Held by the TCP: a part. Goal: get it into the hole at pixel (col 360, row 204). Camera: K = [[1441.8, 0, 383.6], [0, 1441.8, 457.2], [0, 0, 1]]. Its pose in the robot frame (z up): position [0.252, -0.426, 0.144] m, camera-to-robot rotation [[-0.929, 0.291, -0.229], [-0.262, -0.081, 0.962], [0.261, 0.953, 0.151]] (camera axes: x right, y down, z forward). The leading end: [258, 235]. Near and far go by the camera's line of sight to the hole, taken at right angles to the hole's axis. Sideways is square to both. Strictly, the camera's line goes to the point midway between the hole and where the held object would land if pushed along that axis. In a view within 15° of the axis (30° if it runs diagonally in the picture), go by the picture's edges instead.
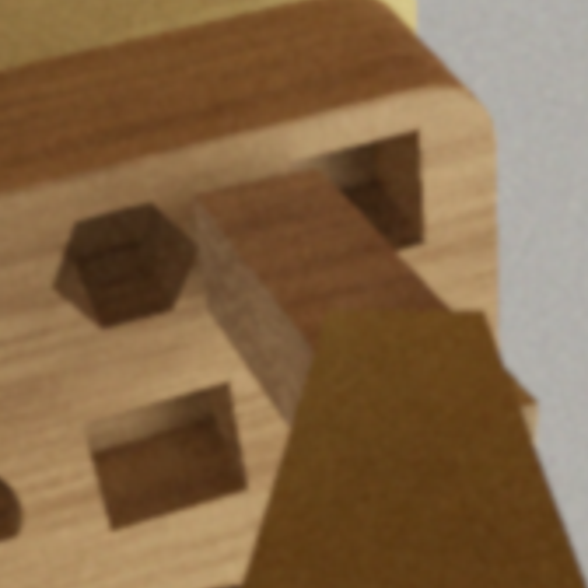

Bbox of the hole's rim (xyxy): [288, 128, 426, 278]
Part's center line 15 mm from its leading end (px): [299, 287]
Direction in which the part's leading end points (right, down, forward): [-0.42, -0.55, 0.72]
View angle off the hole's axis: 36.4 degrees
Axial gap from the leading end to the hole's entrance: 1 mm
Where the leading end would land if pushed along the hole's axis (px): [256, 232]
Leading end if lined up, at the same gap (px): [363, 208]
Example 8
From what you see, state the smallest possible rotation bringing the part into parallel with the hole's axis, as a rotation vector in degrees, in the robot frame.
[-3, 2, 3]
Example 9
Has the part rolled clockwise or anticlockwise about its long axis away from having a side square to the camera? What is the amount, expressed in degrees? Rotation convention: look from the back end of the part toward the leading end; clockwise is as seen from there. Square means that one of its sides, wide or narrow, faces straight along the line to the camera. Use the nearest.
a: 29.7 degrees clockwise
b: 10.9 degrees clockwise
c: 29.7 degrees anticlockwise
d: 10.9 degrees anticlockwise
a
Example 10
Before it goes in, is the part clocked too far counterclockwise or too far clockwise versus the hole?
clockwise
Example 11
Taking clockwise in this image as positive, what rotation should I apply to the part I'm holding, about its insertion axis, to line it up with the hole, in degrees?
-4.0°
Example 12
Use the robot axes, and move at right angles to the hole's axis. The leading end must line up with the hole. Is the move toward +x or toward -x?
-x
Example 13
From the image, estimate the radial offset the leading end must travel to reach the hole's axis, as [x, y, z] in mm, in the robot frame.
[-15.3, 0.1, 0.1]
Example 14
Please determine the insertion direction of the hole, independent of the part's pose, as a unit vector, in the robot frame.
[0.00, 0.82, -0.57]
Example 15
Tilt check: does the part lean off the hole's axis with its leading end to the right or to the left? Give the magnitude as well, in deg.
Left, 4.4 degrees
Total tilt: 4.6 degrees
